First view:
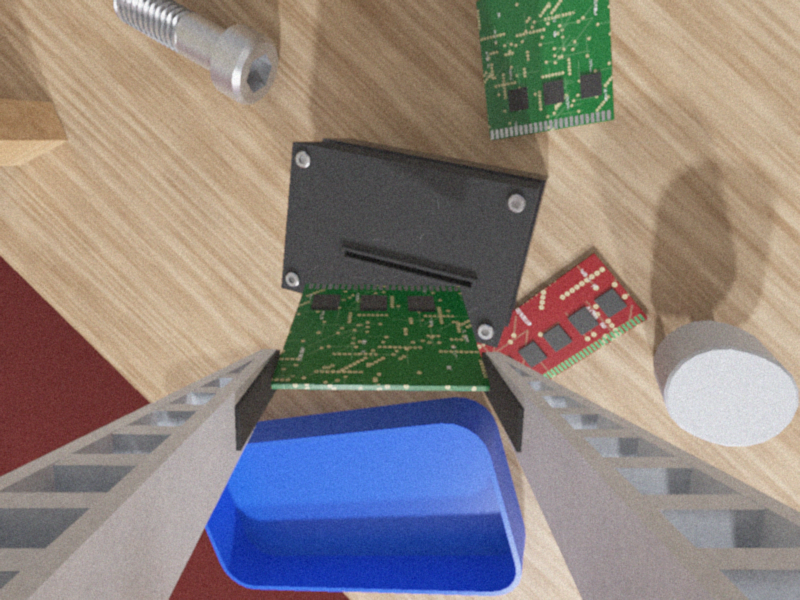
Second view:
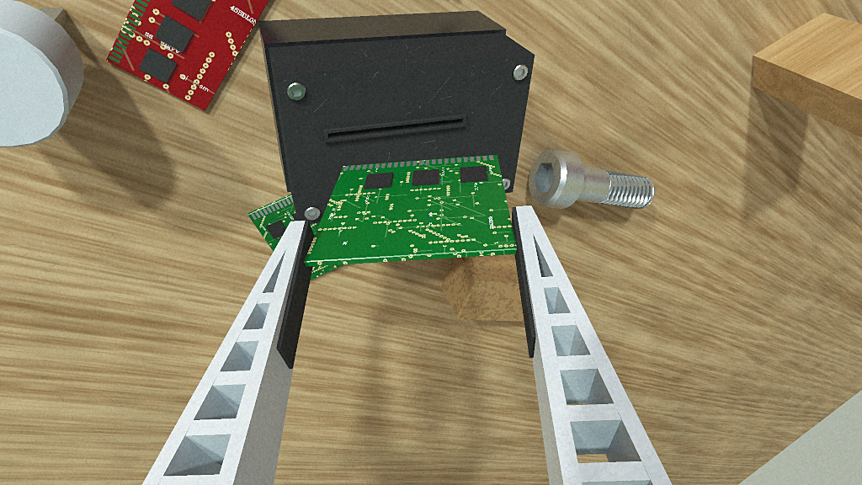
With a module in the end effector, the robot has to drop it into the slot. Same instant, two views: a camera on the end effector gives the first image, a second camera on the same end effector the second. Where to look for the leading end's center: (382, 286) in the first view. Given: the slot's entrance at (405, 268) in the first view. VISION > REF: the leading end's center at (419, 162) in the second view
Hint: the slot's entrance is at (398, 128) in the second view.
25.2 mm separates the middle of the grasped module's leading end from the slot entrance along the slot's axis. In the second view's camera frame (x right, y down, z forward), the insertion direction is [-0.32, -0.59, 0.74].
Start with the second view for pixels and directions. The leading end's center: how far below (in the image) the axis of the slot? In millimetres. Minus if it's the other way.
0
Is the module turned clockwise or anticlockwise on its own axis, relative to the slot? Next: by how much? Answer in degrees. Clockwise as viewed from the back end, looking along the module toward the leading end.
6.5° anticlockwise
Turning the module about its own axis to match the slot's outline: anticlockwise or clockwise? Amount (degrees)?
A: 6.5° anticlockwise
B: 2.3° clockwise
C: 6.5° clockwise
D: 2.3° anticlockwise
C
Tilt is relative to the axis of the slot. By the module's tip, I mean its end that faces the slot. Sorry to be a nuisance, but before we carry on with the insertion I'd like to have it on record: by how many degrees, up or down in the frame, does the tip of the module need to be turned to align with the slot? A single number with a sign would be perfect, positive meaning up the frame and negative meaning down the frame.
+6.1°
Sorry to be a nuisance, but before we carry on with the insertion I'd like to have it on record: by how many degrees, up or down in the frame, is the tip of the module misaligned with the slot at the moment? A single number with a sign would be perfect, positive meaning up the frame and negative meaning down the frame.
-6.1°
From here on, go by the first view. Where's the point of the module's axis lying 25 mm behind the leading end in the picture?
(382, 324)
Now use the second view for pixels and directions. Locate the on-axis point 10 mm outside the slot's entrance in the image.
(406, 141)
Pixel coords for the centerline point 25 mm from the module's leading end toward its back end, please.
(415, 199)
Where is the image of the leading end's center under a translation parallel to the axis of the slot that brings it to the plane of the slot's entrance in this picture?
(398, 128)
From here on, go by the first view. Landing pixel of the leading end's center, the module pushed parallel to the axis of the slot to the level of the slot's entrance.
(406, 268)
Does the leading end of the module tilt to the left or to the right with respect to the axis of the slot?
left
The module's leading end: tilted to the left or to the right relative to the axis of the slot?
left
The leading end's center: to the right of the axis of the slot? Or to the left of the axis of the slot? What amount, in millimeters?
0 mm
